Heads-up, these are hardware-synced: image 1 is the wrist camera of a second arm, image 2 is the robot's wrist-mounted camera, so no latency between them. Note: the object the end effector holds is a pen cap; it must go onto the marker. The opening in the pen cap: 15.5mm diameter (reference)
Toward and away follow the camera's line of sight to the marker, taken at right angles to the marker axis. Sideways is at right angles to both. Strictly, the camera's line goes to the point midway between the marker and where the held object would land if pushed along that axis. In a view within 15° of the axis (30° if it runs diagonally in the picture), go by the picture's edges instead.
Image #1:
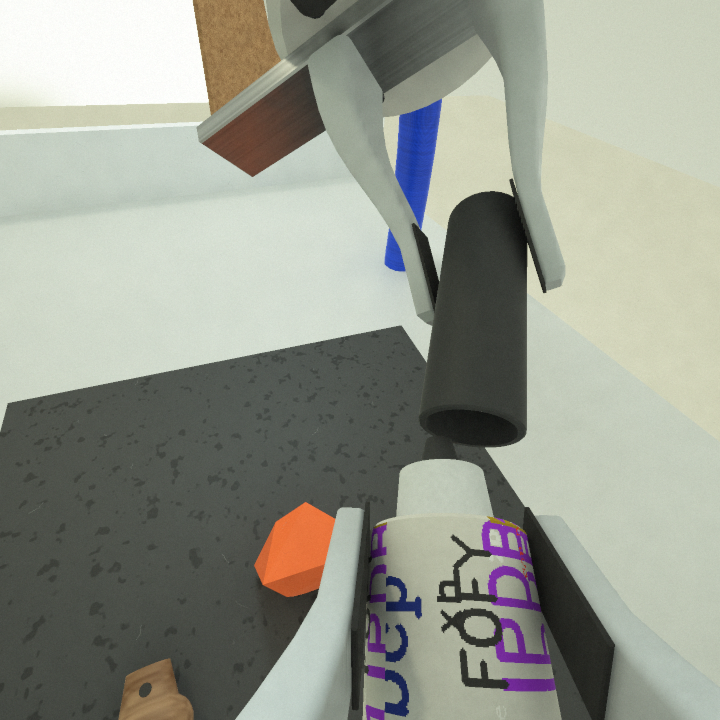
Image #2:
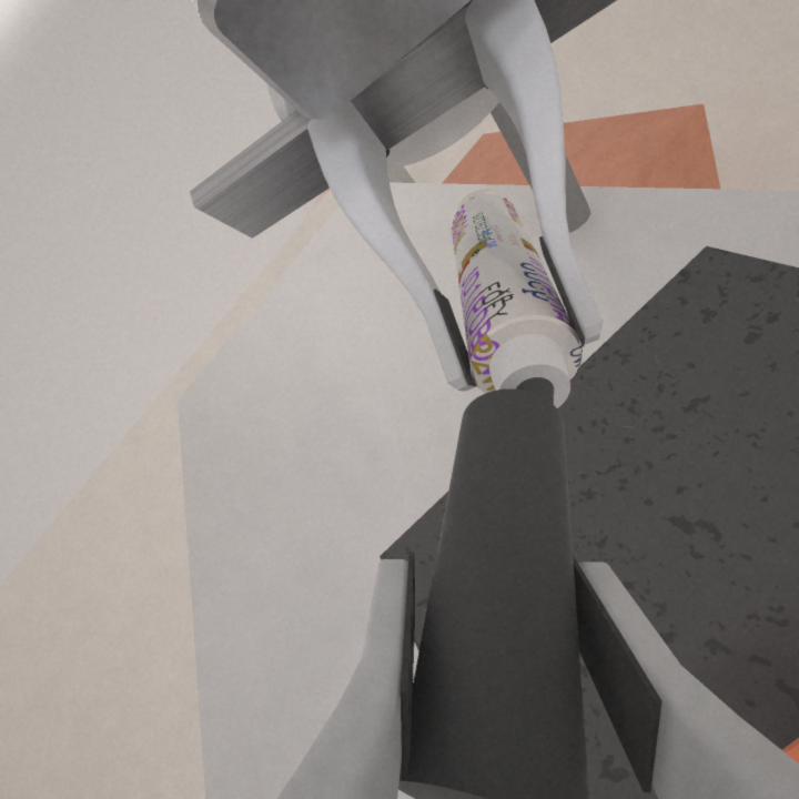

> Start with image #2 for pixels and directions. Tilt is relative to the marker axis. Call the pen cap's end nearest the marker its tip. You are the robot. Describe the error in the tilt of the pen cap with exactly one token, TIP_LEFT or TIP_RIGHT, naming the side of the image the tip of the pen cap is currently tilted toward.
TIP_RIGHT

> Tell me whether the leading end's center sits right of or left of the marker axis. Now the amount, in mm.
5.5 mm left

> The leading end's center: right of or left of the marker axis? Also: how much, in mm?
5.5 mm left
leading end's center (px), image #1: (470, 429)
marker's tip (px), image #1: (438, 441)
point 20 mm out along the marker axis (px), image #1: (431, 349)
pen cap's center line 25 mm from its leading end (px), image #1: (479, 314)
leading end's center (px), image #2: (511, 425)
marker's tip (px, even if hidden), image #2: (540, 413)
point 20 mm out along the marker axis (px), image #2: (568, 506)
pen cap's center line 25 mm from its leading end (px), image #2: (503, 549)
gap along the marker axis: 1.8 mm
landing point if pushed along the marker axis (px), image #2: (509, 418)
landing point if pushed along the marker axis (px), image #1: (471, 438)

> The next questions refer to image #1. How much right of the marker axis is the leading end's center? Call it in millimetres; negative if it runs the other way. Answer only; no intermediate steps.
+5.5

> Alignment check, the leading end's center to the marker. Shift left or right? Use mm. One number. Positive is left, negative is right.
+5.5
